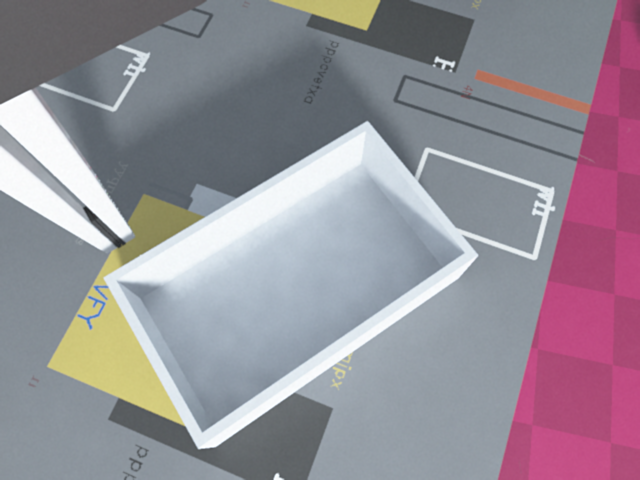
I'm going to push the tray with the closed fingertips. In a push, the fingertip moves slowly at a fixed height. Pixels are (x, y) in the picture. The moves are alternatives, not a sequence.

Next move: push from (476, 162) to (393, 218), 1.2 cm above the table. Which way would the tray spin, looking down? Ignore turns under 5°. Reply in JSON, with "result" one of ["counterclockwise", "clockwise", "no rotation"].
{"result": "no rotation"}

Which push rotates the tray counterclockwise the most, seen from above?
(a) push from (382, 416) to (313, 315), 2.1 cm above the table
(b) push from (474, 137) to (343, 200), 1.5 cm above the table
(b)

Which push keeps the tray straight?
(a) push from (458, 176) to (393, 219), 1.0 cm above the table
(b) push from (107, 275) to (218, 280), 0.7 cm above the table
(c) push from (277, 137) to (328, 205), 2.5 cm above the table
(a)

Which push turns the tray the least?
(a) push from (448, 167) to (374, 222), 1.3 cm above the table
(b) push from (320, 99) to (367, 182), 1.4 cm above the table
(a)

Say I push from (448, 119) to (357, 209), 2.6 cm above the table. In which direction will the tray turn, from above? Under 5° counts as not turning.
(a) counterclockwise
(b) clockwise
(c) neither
c

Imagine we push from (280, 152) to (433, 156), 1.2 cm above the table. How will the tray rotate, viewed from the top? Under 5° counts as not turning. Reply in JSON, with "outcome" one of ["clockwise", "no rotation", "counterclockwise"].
{"outcome": "clockwise"}

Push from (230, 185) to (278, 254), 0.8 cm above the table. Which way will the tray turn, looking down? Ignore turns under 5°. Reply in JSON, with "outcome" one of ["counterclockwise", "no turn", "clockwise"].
{"outcome": "no turn"}

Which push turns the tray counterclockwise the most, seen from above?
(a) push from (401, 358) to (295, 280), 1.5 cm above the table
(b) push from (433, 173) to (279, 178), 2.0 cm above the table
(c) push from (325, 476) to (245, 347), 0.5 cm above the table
(b)

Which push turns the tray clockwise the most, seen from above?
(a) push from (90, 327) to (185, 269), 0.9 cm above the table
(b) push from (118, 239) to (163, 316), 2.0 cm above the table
(a)
